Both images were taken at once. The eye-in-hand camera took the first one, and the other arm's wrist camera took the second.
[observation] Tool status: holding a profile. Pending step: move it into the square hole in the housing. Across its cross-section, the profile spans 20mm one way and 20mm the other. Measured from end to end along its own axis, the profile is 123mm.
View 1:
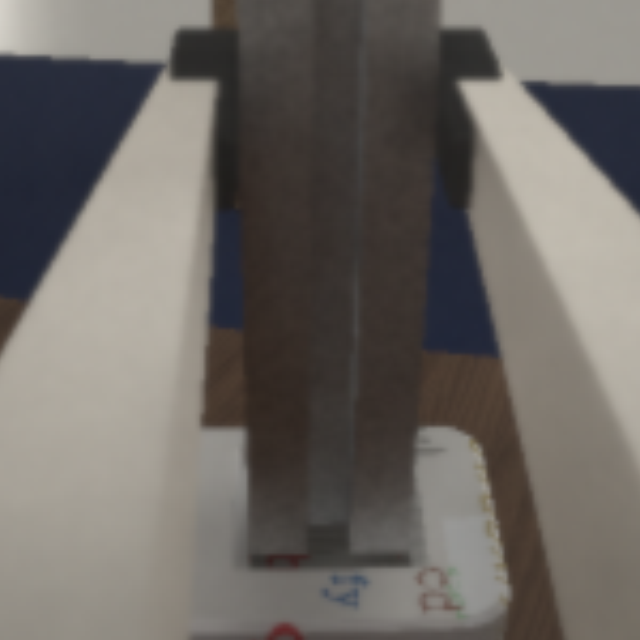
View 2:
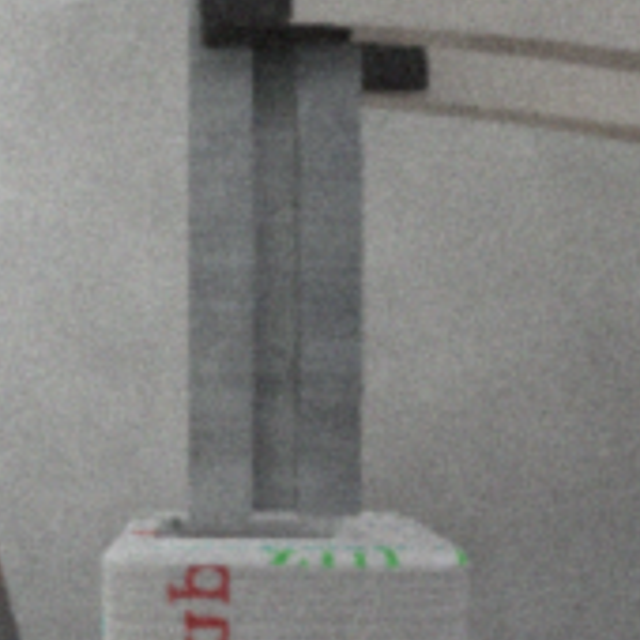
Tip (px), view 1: (325, 501)
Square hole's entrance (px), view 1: (327, 503)
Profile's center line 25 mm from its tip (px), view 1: (329, 350)
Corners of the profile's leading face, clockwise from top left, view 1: (250, 452), (396, 450), (408, 551), (248, 554)
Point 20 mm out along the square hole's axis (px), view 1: (329, 387)
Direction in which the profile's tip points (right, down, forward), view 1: [0.00, 0.93, 0.36]
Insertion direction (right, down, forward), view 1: [0.00, 0.93, 0.36]
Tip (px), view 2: (271, 510)
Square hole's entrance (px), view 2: (257, 527)
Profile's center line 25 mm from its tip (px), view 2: (272, 309)
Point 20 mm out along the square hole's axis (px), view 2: (258, 366)
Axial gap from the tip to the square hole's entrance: 2.1 mm
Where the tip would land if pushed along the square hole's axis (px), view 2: (271, 527)
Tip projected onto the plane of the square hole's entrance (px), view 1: (325, 512)
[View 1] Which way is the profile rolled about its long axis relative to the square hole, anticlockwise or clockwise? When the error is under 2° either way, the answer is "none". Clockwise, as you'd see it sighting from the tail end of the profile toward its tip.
none
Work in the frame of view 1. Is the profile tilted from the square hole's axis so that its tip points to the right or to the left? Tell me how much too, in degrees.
0°
